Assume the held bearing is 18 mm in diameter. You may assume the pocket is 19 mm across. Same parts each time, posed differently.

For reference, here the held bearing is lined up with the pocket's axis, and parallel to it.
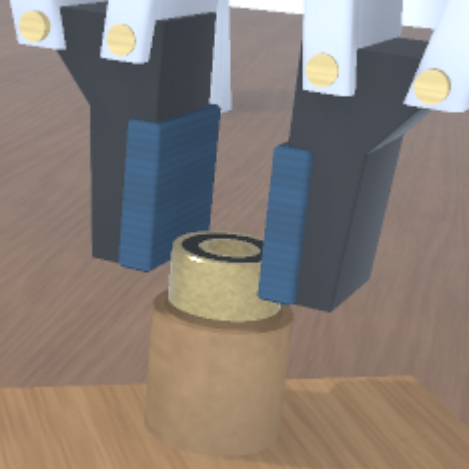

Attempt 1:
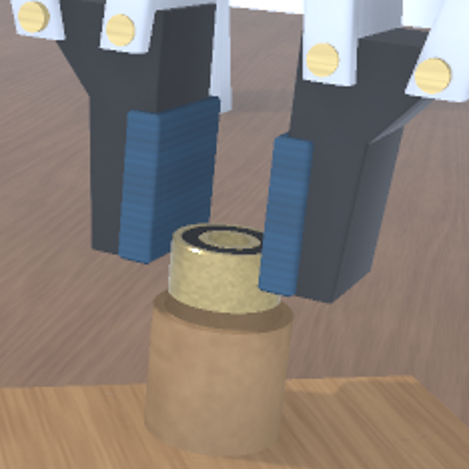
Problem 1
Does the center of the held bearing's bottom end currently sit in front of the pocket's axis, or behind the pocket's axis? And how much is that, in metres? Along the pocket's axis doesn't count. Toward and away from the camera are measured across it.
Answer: in front, 0.0003 m

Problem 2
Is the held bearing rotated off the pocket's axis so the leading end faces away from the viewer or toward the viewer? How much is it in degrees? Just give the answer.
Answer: 0°

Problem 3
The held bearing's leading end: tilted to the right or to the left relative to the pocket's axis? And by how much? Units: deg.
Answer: 0°

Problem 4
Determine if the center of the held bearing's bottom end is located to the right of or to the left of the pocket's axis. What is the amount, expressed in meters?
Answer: left, 0.0001 m

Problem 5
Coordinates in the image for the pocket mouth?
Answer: (223, 308)

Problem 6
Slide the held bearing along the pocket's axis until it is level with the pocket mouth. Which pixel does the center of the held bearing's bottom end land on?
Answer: (222, 308)

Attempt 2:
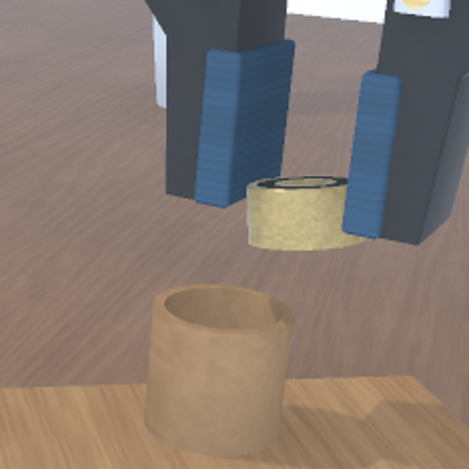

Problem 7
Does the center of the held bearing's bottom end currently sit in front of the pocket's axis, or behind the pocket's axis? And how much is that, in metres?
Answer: in front, 0.0005 m

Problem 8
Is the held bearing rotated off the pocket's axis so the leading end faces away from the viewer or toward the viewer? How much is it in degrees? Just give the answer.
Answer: toward, 7°

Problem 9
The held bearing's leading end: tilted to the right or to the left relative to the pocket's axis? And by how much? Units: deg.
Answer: right, 8°

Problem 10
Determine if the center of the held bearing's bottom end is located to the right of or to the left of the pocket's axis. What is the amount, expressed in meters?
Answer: right, 0.0118 m

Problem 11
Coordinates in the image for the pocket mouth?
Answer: (223, 308)

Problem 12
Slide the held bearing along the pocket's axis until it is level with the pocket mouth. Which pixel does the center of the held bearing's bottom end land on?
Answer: (297, 317)

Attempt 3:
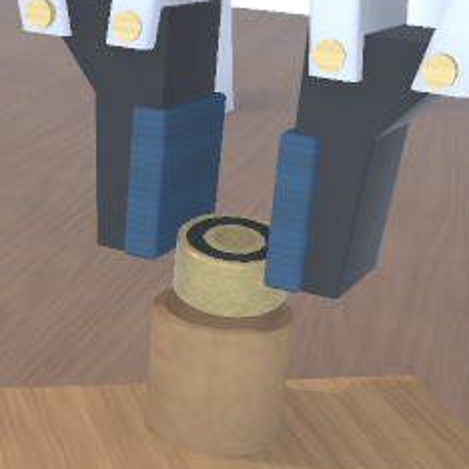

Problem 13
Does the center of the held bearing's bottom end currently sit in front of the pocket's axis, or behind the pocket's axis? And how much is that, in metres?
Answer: behind, 0.0016 m

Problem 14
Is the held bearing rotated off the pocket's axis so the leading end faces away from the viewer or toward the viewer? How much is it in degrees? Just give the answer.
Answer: away, 11°

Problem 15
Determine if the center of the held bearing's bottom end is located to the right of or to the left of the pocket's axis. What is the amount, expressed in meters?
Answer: right, 0.0006 m

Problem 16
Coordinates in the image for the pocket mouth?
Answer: (223, 308)

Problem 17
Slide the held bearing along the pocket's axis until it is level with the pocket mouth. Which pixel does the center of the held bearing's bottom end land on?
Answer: (227, 305)

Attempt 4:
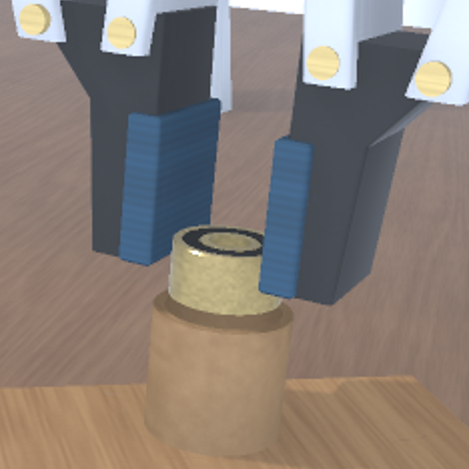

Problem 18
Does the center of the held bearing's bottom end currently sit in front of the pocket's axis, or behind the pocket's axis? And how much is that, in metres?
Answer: 0.0000 m

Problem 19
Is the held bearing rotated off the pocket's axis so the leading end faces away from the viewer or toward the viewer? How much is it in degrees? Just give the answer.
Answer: 0°

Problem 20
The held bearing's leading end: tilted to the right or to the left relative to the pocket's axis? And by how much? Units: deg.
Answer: 0°

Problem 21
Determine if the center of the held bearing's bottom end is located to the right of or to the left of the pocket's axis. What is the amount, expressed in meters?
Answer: 0.0000 m

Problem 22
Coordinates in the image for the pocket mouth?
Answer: (223, 308)

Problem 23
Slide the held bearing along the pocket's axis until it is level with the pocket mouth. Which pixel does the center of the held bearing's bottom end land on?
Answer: (223, 308)

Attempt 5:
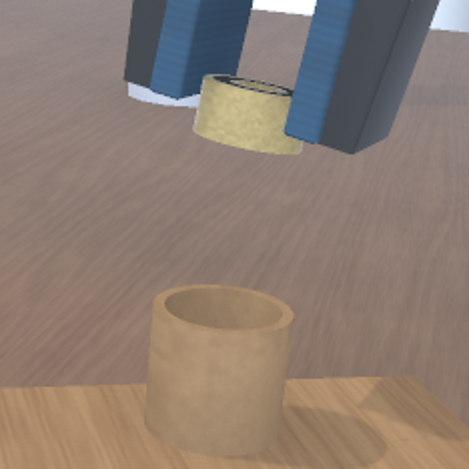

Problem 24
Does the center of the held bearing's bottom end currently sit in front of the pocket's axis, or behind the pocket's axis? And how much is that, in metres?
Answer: behind, 0.0139 m

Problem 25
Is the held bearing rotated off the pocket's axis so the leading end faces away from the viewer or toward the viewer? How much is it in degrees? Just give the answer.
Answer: toward, 3°

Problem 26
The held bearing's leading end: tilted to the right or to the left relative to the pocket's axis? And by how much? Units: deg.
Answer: left, 6°

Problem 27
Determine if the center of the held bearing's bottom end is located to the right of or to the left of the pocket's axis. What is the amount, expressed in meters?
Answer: right, 0.0010 m

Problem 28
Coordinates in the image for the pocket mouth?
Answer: (223, 308)

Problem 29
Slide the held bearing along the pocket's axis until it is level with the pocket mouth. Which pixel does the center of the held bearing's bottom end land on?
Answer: (232, 281)

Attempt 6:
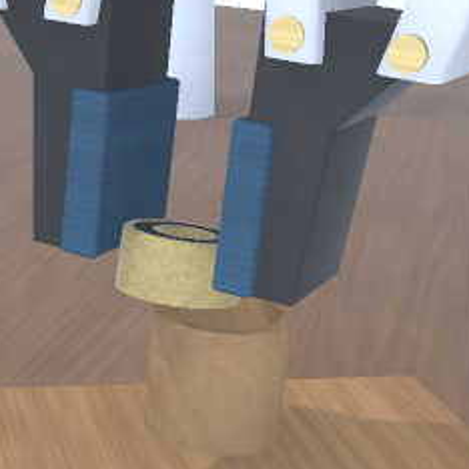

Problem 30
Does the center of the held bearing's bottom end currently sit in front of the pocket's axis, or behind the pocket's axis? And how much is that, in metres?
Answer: in front, 0.0165 m

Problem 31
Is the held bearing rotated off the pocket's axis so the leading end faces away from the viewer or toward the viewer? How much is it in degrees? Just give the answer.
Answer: toward, 7°

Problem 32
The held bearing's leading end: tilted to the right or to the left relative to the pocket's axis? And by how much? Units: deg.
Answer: left, 3°

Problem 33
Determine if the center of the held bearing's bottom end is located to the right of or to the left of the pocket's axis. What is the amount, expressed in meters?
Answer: left, 0.0072 m

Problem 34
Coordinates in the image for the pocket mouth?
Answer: (223, 308)

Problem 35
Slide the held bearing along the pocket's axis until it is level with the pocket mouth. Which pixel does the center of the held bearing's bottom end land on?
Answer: (172, 341)

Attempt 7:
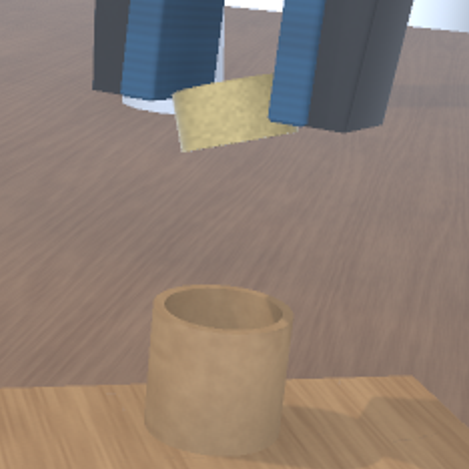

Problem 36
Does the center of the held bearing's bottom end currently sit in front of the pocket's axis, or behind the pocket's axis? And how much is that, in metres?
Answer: in front, 0.0002 m

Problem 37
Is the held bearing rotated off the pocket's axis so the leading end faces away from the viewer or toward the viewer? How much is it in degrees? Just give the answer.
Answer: toward, 12°

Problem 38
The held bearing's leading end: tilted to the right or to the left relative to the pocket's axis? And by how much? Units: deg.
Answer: right, 15°

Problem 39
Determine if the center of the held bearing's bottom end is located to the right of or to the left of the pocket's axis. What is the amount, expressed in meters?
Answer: left, 0.0001 m

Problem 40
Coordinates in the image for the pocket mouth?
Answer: (223, 308)

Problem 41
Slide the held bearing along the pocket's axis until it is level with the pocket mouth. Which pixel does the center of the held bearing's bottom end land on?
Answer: (222, 308)
